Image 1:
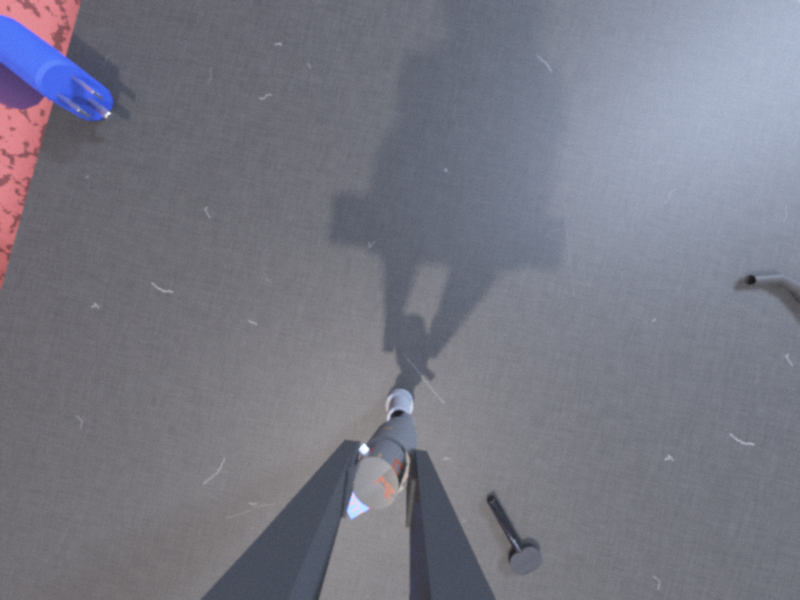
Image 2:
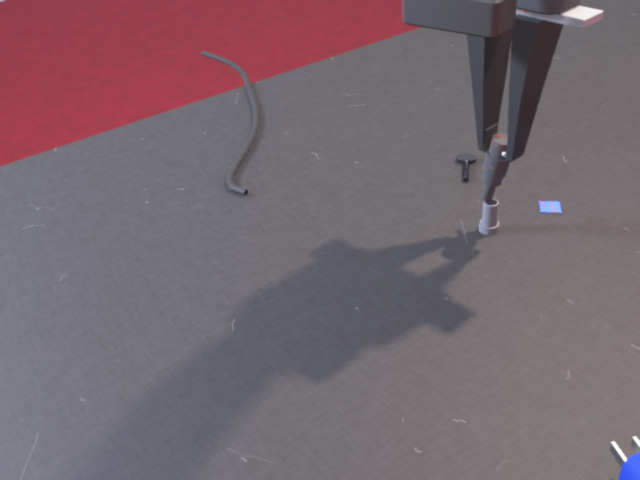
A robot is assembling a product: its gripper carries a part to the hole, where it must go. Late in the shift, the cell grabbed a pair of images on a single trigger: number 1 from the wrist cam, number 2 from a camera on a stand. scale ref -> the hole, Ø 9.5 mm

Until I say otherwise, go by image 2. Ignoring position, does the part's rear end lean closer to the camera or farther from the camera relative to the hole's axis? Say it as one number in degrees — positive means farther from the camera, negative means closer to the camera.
-6

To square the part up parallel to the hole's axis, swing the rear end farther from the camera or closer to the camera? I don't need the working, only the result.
farther

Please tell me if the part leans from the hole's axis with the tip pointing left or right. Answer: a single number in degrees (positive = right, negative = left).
-9

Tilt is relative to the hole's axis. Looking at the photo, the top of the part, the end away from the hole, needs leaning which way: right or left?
left

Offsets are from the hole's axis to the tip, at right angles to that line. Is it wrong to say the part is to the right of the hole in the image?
Yes
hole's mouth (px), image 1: (398, 418)
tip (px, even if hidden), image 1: (407, 419)
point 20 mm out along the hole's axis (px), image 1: (397, 435)
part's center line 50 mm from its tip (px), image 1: (382, 467)
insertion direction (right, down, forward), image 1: [0.02, 0.02, 1.00]
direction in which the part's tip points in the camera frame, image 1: [0.21, 0.05, 0.98]
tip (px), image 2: (486, 199)
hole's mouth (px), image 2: (491, 202)
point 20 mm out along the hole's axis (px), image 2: (493, 180)
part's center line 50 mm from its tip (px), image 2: (500, 149)
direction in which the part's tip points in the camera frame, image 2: [-0.07, 0.73, 0.68]
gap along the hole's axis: 1 mm
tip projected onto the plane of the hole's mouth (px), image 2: (486, 200)
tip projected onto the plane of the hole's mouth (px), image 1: (407, 419)

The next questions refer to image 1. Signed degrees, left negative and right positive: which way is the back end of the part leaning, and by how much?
-11°

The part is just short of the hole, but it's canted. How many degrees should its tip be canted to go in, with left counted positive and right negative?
+11°
